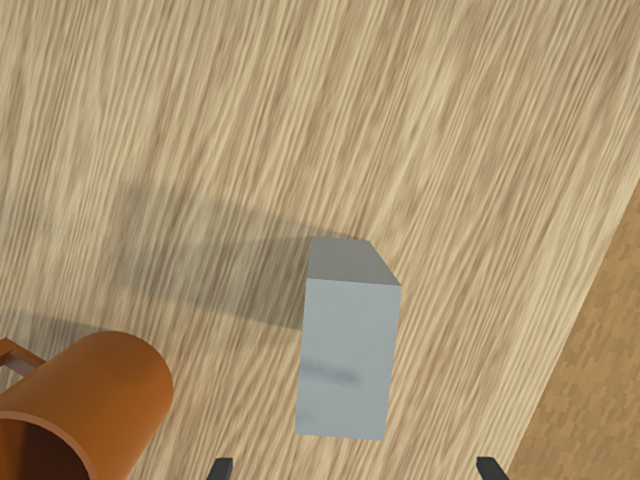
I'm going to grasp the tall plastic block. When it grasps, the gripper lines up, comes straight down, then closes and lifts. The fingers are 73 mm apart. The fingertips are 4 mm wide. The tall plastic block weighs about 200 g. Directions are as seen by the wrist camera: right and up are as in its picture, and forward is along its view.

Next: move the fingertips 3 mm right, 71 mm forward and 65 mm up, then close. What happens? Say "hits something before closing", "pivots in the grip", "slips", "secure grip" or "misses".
misses
